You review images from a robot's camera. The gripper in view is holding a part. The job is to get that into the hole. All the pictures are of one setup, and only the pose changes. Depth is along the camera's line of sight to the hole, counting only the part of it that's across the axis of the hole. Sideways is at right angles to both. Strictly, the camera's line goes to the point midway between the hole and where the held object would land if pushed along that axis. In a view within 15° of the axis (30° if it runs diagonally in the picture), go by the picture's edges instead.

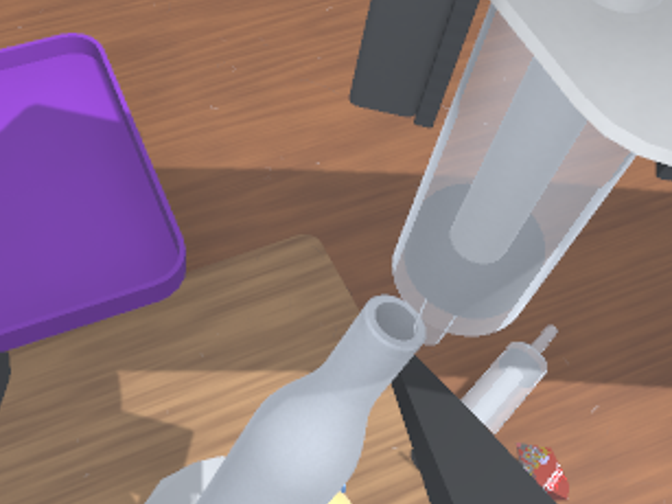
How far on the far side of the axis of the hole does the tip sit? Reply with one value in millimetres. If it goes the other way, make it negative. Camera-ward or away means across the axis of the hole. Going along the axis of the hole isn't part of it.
-0.1
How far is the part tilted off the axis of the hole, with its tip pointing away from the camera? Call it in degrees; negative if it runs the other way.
19.4
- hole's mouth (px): (396, 320)
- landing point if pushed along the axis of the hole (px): (420, 340)

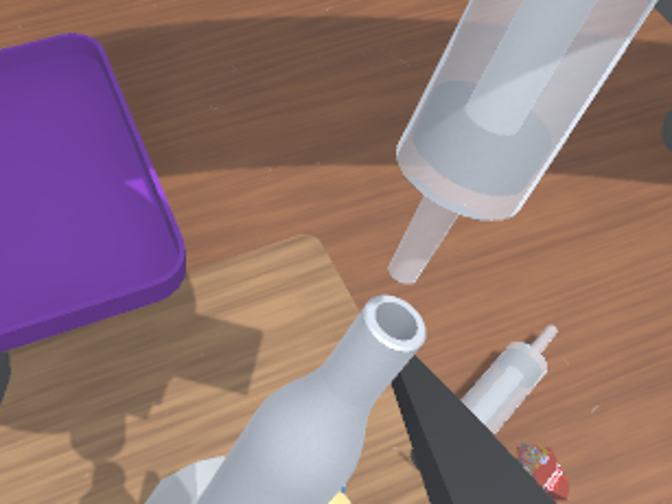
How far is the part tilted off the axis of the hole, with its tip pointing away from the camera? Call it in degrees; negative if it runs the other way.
-3.2
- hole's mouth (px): (396, 320)
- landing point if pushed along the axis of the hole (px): (374, 311)

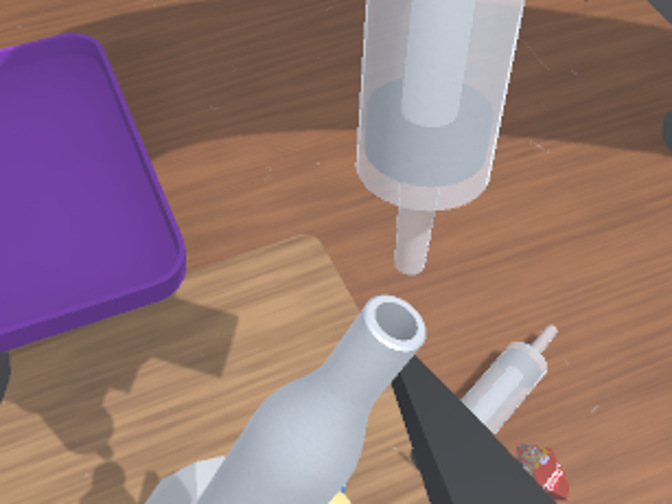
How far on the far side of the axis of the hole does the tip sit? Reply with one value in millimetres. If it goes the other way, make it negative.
2.8
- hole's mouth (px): (396, 320)
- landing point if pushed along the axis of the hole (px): (385, 297)

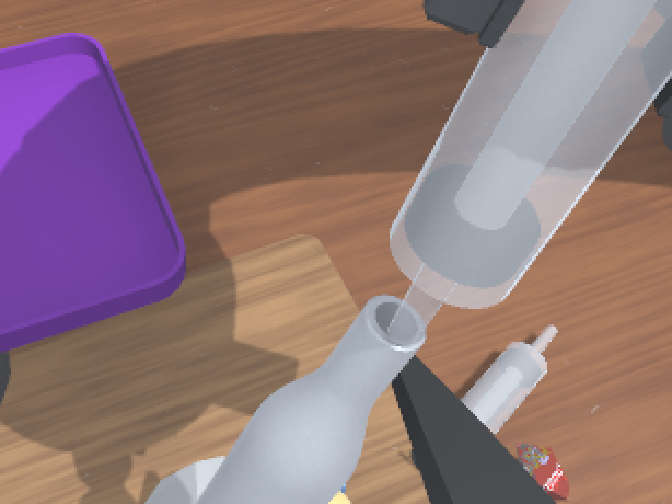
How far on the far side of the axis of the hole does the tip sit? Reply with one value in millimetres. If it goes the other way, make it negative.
-2.0
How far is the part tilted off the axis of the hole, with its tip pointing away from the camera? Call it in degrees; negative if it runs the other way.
3.6
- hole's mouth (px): (396, 320)
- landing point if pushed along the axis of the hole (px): (400, 335)
